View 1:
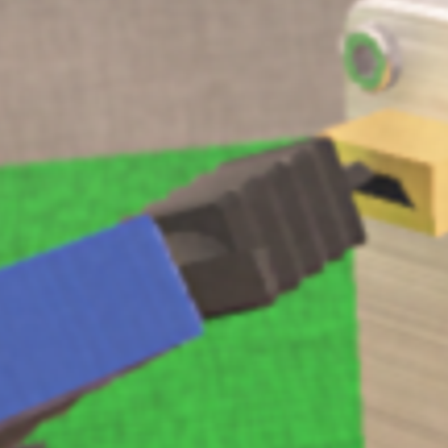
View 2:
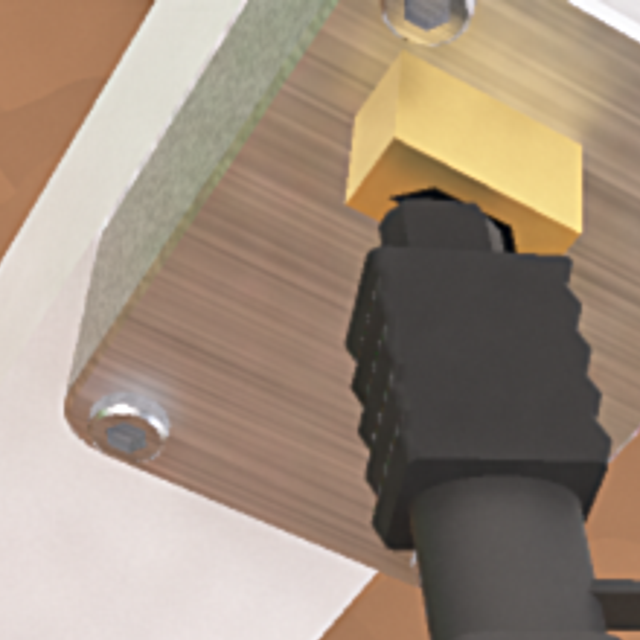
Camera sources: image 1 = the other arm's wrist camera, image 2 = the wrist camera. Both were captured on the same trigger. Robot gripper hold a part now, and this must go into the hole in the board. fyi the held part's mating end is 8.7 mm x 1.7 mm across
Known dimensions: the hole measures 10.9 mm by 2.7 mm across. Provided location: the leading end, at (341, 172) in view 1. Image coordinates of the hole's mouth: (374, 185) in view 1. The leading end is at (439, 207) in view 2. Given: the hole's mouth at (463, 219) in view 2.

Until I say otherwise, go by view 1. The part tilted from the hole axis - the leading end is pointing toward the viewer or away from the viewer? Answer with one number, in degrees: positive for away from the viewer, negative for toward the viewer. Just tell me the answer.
11.1

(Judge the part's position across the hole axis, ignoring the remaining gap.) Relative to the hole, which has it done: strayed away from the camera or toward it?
away

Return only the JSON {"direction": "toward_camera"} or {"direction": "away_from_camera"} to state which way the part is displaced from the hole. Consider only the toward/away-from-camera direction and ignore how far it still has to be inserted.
{"direction": "away_from_camera"}

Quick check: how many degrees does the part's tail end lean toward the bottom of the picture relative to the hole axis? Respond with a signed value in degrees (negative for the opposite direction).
6.2

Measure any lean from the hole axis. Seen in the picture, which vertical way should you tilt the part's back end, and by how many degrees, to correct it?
Up, 6.2°

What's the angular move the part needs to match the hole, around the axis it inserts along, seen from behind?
19.2 degrees clockwise

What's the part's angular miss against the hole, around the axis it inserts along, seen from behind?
19.2 degrees counterclockwise
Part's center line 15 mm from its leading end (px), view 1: (254, 226)
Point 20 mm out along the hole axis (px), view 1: (220, 246)
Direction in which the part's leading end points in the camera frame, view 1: [0.52, -0.49, 0.69]
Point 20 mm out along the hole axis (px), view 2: (451, 417)
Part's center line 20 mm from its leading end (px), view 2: (481, 433)
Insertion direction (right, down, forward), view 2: [0.01, -0.78, 0.63]
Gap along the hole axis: 2 mm
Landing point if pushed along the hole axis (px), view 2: (440, 191)
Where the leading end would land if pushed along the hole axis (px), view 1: (354, 167)
